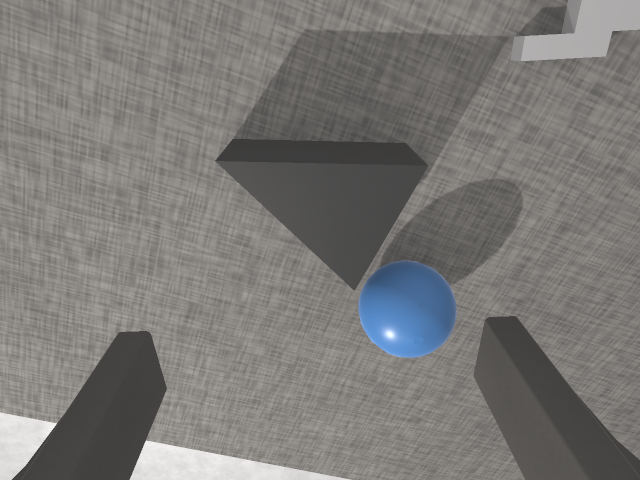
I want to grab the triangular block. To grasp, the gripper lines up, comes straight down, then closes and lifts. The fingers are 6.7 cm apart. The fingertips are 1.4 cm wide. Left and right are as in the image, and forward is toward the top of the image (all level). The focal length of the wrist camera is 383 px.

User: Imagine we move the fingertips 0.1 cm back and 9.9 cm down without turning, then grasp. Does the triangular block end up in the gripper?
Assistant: No

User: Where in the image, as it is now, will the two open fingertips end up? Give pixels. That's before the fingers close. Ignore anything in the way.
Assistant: [237, 199] and [388, 193]

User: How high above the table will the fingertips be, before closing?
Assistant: 4.7 cm
